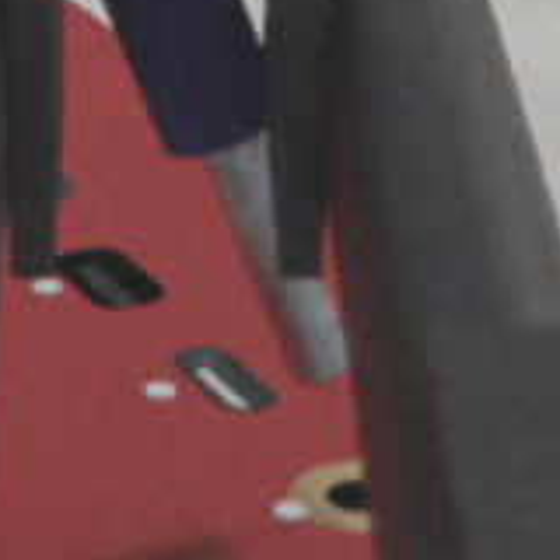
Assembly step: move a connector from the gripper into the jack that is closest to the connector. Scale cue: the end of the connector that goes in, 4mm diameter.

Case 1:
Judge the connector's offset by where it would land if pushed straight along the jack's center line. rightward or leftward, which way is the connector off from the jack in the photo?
leftward

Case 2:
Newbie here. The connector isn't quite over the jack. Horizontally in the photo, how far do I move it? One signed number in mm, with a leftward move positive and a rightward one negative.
-2.3 mm

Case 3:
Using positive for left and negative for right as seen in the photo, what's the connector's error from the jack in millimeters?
+2.3 mm

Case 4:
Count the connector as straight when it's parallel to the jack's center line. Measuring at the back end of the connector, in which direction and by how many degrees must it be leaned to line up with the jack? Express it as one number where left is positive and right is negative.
-21°

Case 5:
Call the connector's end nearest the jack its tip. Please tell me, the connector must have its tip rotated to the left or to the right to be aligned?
To the left.

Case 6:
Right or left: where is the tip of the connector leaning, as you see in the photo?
right

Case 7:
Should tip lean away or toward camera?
toward
